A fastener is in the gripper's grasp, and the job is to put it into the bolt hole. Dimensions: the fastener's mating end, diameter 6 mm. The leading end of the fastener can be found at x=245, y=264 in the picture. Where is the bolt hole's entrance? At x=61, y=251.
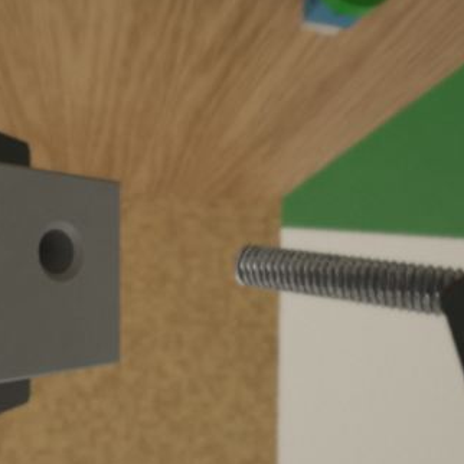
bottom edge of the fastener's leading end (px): x=243, y=285
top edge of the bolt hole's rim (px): x=60, y=228
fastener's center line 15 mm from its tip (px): x=346, y=278
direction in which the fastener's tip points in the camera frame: [-0.76, -0.12, 0.64]
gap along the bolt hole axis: 26.4 mm
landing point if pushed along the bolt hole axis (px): x=110, y=266
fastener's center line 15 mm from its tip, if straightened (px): x=347, y=263
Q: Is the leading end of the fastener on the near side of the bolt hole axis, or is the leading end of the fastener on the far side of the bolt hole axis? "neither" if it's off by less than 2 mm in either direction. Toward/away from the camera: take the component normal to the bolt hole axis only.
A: far side
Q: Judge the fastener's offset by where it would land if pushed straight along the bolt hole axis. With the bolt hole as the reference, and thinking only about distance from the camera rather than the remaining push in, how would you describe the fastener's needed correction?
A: Closer to the camera
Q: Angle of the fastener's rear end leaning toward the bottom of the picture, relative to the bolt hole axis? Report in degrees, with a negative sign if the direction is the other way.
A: 7
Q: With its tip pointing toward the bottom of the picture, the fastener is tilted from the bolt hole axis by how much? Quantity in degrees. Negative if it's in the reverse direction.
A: -7
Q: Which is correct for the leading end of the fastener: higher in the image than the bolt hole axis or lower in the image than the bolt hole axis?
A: lower
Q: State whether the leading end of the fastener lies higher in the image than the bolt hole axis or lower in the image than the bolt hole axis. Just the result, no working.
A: lower
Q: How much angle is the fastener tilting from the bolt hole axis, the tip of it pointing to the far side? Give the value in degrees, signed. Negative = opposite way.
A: 0
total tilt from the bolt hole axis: 7°
